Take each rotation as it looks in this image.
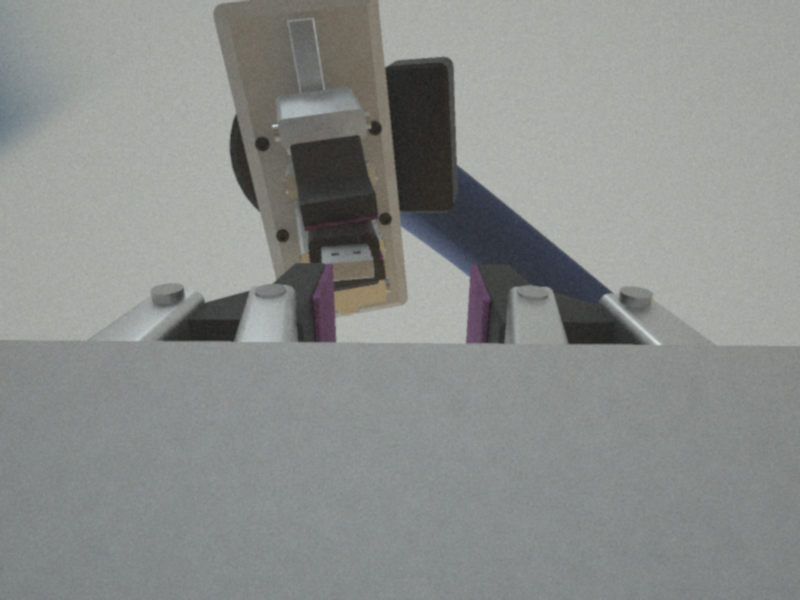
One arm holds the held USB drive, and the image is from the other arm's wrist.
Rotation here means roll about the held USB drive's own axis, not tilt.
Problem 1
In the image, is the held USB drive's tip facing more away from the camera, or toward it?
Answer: Toward
